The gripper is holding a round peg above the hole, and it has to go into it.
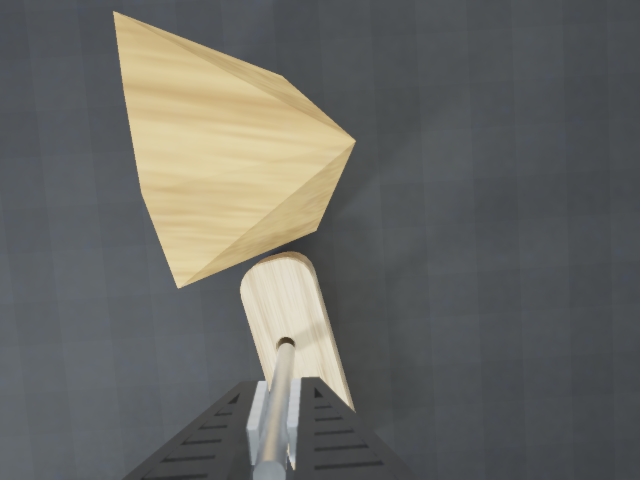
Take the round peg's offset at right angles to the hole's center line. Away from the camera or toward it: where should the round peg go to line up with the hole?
Toward it
